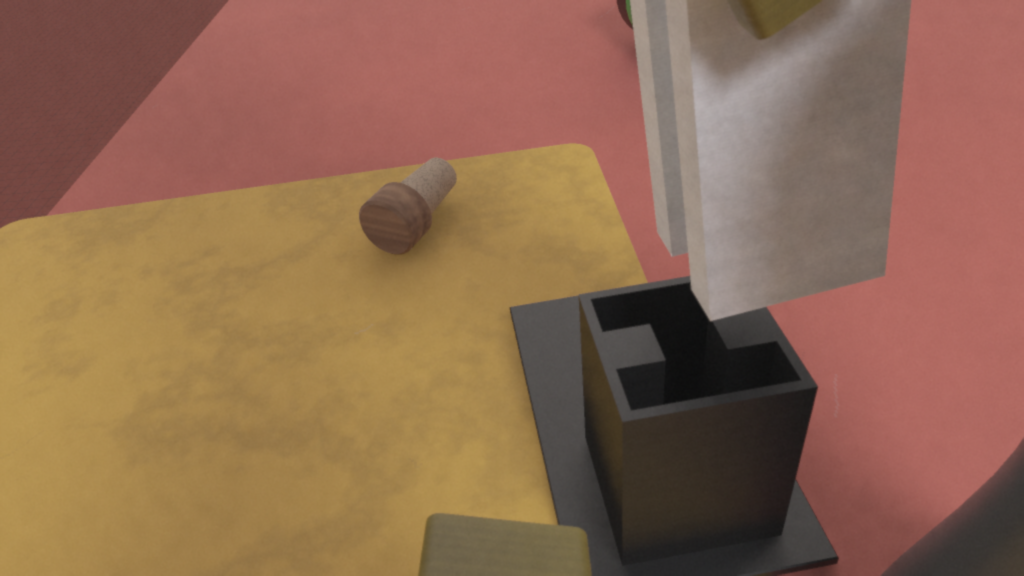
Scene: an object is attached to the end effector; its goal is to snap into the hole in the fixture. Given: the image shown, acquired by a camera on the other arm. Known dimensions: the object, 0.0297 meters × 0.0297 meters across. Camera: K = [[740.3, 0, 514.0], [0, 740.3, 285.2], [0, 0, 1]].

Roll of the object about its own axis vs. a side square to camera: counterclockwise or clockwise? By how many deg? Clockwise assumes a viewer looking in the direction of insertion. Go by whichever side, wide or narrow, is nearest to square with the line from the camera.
counterclockwise, 22 degrees
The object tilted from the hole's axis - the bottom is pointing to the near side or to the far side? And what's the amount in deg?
near side, 2 degrees
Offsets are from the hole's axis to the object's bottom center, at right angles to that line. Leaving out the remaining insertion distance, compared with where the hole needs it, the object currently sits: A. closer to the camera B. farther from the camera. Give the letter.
B
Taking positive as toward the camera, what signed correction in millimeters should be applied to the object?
+9.0 mm
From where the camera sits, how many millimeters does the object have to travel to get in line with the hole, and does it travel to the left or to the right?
11.2 mm, to the left
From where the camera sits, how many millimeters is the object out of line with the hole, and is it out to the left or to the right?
11.2 mm, to the right
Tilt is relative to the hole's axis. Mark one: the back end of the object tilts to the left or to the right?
left
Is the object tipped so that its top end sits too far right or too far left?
left
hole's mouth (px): (687, 336)
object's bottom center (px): (760, 252)
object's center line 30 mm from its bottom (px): (757, 96)
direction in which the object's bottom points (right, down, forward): [0.21, 0.80, 0.57]
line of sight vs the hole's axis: 47 degrees
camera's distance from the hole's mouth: 14.4 cm
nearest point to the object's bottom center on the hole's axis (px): (692, 276)
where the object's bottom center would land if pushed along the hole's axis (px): (751, 312)
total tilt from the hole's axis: 8 degrees
